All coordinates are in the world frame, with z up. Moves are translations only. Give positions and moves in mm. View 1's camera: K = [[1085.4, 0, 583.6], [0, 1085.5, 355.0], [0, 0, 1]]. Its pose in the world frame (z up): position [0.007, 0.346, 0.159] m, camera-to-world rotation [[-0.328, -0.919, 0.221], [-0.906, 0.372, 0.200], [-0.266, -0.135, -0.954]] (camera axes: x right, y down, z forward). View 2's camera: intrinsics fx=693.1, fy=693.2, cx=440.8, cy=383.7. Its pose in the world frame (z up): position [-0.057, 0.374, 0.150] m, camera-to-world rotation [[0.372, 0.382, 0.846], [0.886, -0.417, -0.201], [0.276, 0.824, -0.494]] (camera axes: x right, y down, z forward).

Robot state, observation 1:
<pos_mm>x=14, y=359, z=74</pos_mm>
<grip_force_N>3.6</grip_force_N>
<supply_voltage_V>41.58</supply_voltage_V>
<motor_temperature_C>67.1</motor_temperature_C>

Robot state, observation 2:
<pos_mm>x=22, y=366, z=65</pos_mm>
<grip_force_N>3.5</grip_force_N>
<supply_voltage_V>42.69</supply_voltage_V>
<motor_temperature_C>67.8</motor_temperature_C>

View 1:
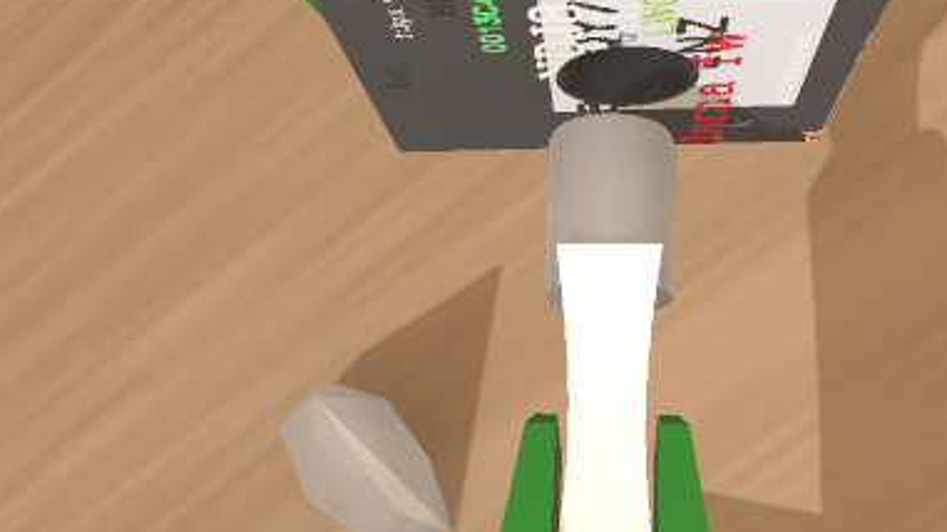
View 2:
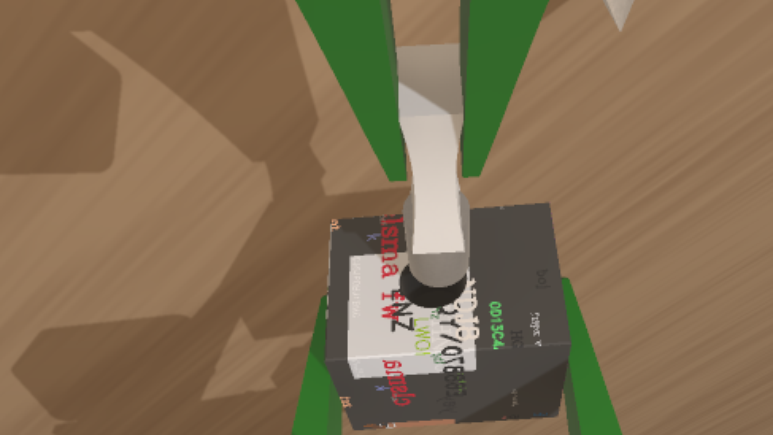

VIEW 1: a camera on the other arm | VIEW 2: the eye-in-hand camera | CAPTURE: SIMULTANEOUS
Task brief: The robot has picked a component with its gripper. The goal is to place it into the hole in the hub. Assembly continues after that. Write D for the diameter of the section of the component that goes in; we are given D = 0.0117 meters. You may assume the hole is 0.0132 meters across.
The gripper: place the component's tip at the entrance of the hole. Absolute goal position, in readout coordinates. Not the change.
x=28, y=363, z=64
